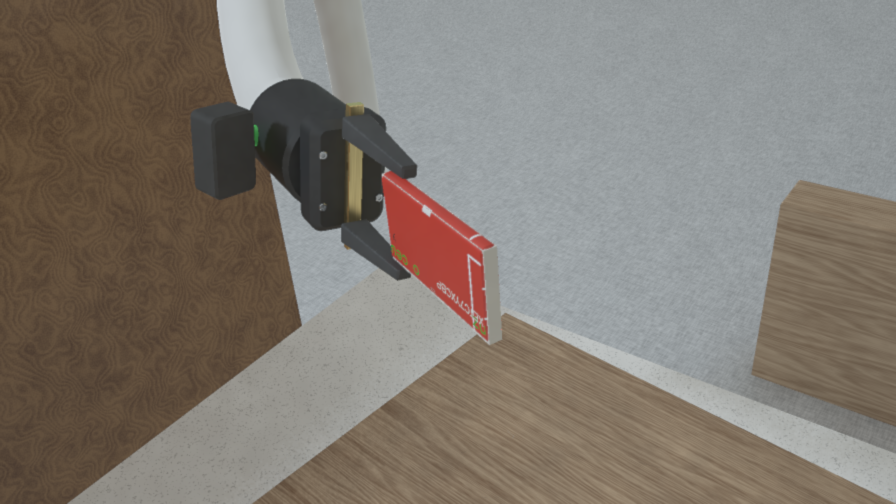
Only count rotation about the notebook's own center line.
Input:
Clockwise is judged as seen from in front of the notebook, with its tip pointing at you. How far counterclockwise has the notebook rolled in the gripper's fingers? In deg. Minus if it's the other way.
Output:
9.9

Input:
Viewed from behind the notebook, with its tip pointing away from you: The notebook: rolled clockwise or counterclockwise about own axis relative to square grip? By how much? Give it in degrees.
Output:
Clockwise, 9.9°
